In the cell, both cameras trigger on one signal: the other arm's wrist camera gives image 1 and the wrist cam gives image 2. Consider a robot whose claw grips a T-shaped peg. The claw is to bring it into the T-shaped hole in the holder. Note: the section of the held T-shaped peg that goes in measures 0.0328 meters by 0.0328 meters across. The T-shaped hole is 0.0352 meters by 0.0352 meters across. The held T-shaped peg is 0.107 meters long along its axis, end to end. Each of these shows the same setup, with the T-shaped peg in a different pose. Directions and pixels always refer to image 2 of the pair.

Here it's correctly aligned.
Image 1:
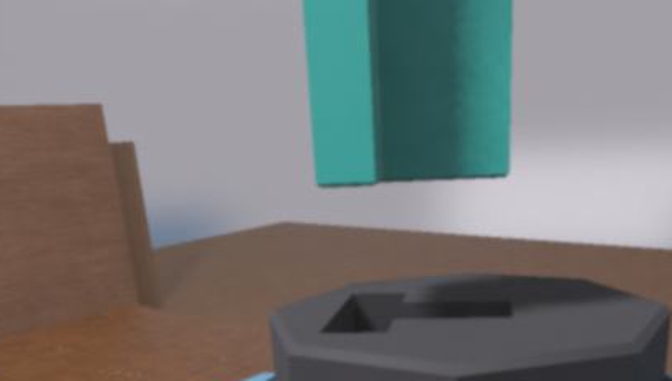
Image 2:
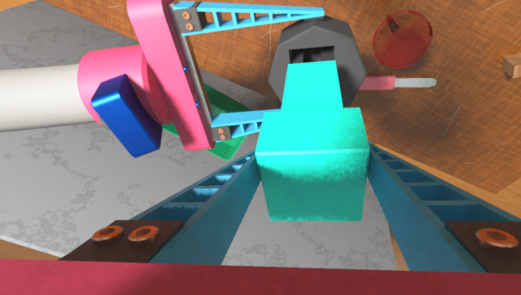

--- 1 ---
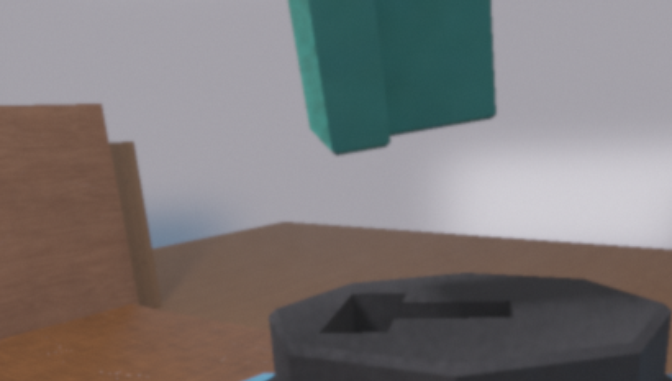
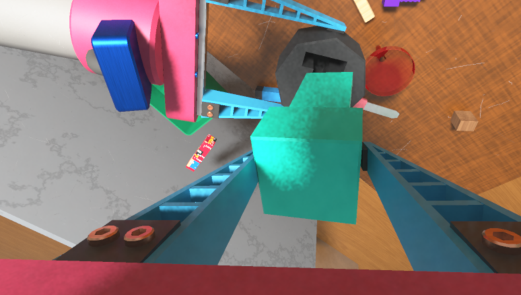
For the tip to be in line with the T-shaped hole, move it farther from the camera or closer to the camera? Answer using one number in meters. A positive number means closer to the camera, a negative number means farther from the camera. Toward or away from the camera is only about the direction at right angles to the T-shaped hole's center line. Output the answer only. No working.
-0.0010

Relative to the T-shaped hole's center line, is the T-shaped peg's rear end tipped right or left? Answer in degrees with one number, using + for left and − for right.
8
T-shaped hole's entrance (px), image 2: [320, 76]
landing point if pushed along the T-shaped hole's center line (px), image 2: [327, 74]
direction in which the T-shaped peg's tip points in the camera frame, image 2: [0.25, -0.55, 0.80]
